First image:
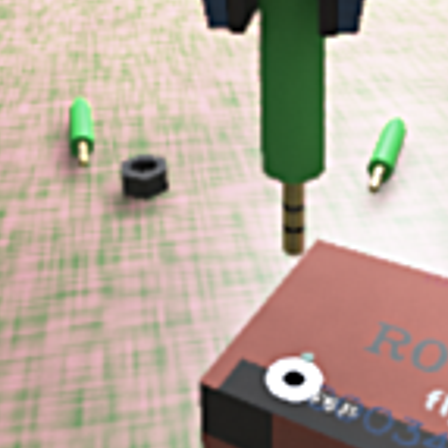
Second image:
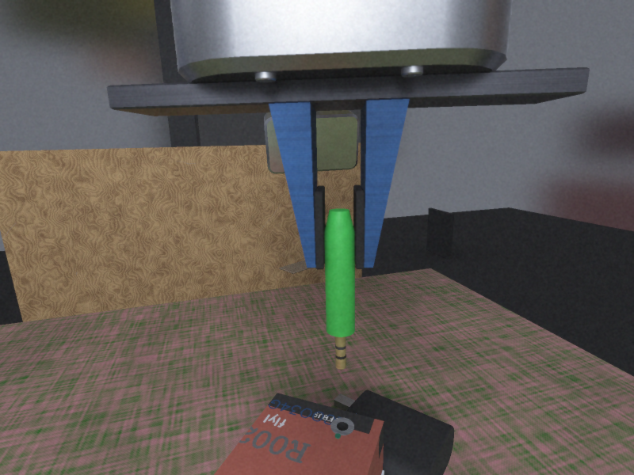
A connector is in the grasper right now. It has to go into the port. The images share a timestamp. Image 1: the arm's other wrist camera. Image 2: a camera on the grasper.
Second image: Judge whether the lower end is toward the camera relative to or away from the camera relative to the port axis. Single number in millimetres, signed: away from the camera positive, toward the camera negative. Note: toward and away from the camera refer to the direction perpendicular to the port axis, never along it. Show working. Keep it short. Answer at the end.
The second image: lower end at [340, 367], port at [342, 426]
The first image: lower end at [294, 252], port at [294, 378]
Let g be the gap along the axis, d the offset away from the second image's camera, and s the offset to the right in the second image
s ≈ -0.3 mm
In the second image it looks 17.4 mm out along the axis: 0.74 g + 0.67 d = 17.4
In the first image it looks 16.8 mm out along the axis: 0.75 g - 0.65 d + 0.09 s = 16.8
Solving: g = 23.0 mm, d = 0.6 mm
So: 0.6
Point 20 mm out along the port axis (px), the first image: [292, 266]
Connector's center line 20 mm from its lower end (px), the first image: [293, 129]
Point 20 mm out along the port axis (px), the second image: [342, 376]
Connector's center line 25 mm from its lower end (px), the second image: [340, 298]
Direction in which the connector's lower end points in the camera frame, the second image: [0.03, 0.97, 0.23]
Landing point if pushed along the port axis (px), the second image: [341, 424]
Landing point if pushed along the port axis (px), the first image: [295, 382]

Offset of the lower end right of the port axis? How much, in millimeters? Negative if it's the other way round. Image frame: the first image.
0.2
